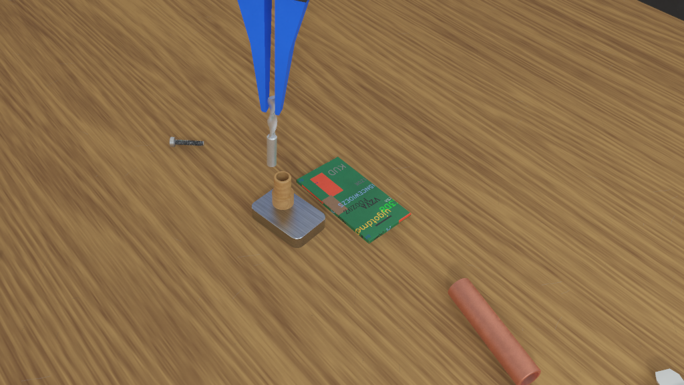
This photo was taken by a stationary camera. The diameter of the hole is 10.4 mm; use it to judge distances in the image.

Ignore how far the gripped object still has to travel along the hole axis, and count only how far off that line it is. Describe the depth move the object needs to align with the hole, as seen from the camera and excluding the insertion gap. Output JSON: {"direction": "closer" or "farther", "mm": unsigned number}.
{"direction": "closer", "mm": 3.8}
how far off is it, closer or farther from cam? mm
farther, 3.8 mm
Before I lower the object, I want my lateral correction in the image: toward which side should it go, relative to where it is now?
The right.
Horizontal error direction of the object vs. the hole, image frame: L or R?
L
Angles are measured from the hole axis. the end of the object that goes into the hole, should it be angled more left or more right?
right
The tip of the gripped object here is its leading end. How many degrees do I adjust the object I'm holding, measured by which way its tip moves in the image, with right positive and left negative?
2°
